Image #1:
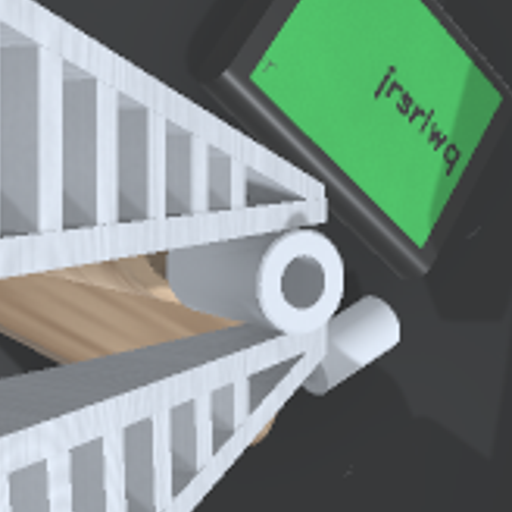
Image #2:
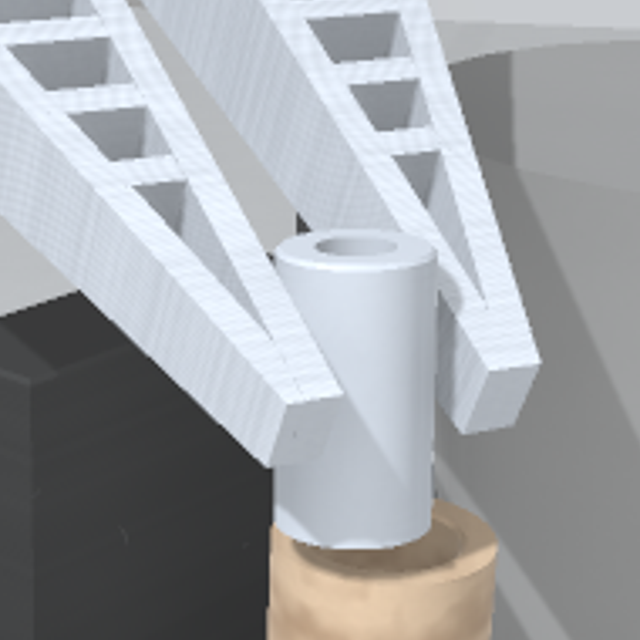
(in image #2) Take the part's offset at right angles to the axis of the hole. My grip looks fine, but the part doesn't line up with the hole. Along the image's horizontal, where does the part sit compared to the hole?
To the left of it.
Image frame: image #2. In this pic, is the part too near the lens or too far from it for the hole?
Too near
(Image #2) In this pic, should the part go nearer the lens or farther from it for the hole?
Farther
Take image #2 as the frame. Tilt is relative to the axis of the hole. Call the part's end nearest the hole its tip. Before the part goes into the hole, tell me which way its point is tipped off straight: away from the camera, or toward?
Toward
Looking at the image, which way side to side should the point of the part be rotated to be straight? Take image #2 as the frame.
Left
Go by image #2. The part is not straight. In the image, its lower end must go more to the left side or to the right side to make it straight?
left
